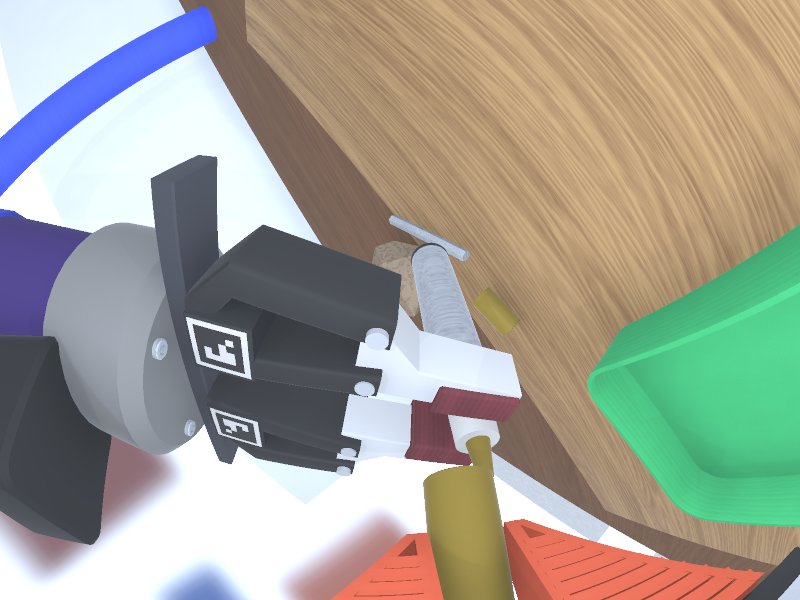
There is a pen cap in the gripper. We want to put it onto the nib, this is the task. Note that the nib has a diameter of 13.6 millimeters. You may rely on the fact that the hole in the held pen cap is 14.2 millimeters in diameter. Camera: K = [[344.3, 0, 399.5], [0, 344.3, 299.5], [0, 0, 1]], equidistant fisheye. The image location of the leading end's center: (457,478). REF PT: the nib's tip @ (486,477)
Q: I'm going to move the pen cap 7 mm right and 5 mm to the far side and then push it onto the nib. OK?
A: No. Tilt the pen cap's tail end 2.1° right and 3.6° to the near side, pivoting on its leading end. Then make that move, and slide it straight on.
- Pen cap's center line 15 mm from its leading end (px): (465,538)
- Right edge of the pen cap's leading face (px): (492,472)
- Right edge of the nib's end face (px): (494,475)
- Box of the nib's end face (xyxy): [478, 474, 494, 481]
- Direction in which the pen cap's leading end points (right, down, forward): [-0.04, -0.63, 0.78]
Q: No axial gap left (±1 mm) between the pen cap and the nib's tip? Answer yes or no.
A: Yes
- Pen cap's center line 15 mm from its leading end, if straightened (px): (468,536)
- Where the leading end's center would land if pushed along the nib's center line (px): (457,476)
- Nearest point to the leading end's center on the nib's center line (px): (486,480)
